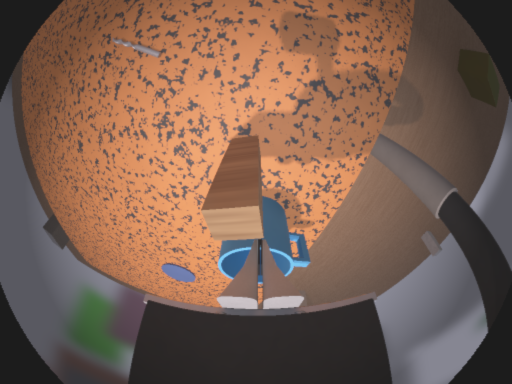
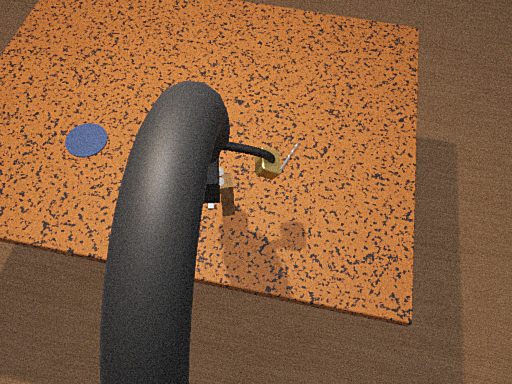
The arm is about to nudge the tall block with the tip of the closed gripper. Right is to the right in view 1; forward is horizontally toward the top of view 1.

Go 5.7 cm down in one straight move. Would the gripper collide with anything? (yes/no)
yes
